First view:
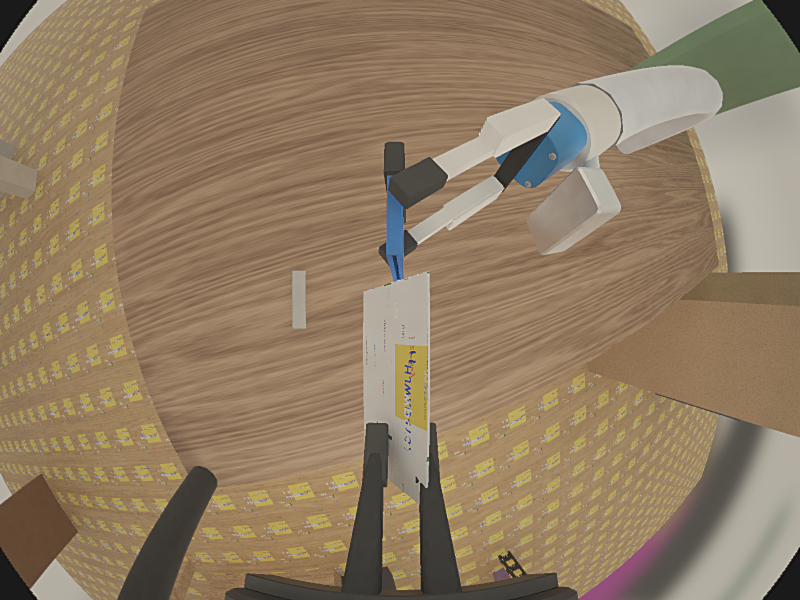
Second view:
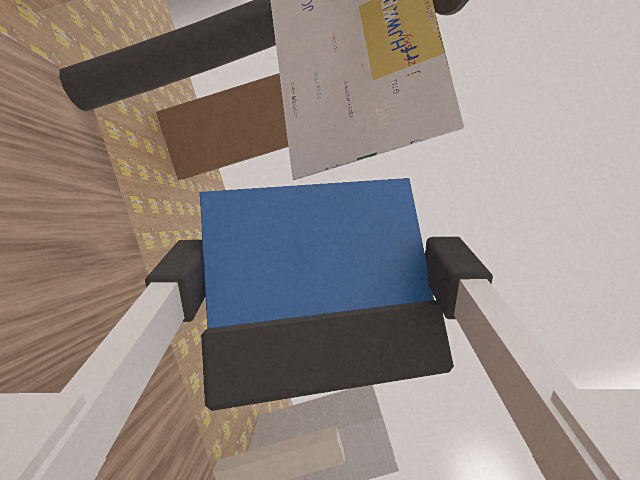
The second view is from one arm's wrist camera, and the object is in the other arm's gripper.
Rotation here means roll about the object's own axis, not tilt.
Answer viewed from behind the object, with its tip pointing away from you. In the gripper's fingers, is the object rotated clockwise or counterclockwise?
Clockwise
